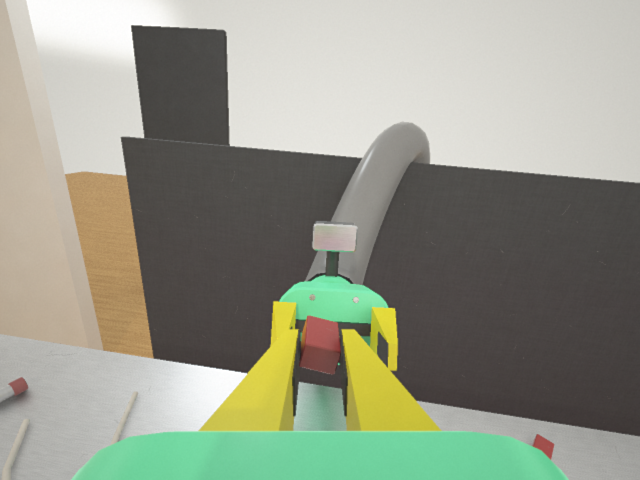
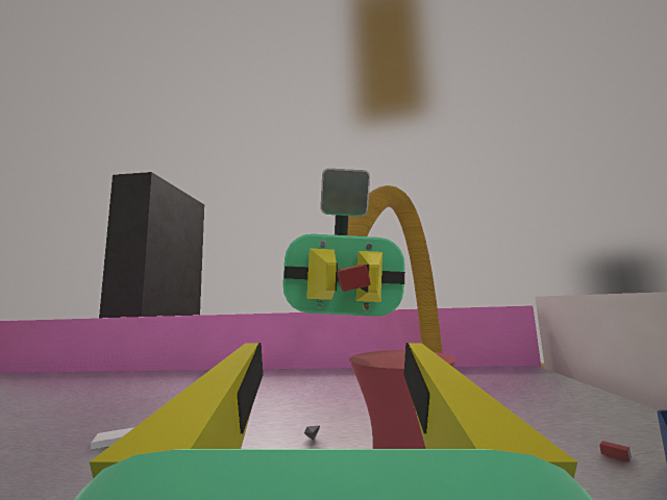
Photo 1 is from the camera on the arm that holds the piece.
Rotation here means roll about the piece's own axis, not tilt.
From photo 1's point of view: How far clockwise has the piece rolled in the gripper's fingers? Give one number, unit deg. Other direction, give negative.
16
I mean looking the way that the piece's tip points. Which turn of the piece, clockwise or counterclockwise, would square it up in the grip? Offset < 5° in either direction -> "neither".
Counterclockwise
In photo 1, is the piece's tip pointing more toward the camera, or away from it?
Away
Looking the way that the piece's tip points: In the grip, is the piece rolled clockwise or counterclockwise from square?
Clockwise
